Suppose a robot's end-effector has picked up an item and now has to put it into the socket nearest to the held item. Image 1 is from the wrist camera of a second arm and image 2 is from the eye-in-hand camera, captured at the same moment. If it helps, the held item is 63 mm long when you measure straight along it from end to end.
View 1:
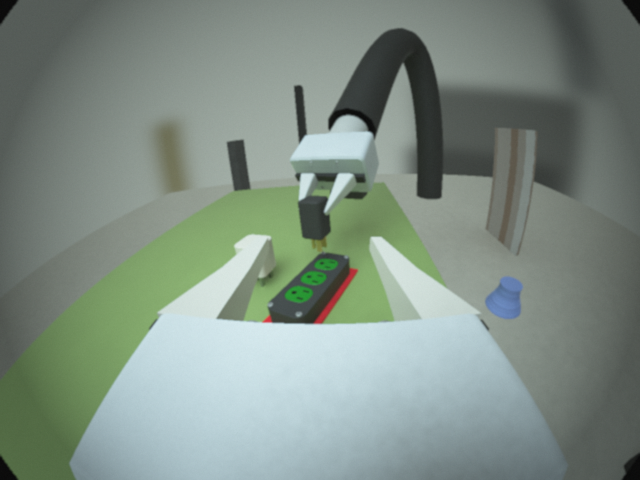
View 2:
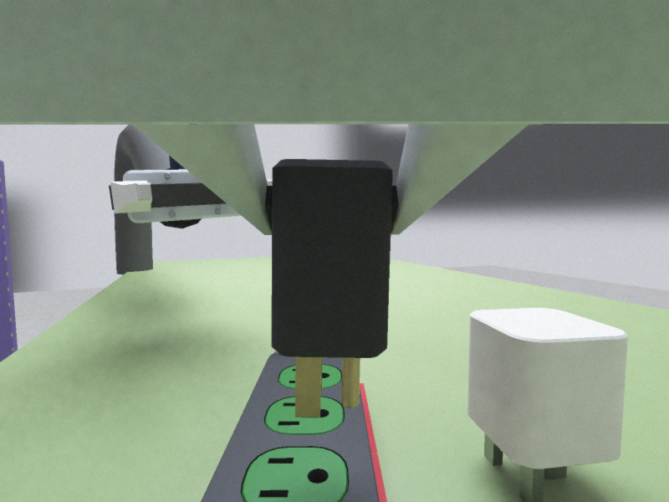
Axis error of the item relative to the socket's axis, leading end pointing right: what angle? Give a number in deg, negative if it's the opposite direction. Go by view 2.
-1
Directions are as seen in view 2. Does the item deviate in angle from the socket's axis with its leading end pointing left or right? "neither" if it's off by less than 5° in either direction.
neither
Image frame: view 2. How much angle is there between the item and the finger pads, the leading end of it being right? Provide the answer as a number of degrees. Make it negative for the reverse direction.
-1
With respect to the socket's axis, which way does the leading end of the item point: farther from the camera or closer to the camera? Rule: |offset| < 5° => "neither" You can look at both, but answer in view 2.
neither
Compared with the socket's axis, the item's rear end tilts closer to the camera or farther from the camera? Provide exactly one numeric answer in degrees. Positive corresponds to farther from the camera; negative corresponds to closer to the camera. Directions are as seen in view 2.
0
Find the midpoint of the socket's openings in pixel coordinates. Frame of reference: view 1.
(326, 264)
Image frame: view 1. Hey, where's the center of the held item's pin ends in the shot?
(318, 248)
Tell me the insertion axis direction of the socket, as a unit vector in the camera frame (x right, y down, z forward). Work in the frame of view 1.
[0.08, 0.91, 0.42]
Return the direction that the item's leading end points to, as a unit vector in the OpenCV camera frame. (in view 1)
[0.10, 0.91, 0.41]
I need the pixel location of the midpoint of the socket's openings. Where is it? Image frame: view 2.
(296, 475)
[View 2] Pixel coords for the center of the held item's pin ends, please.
(328, 404)
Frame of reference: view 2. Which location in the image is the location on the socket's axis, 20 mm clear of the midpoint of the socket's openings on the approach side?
(295, 405)
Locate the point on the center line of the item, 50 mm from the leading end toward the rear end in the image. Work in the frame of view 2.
(331, 218)
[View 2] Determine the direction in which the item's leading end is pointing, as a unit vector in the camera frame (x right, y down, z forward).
[-0.02, 1.00, 0.08]
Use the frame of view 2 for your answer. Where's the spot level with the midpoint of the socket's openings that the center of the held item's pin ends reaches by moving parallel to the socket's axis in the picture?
(328, 474)
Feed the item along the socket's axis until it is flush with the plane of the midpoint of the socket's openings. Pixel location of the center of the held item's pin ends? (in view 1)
(319, 262)
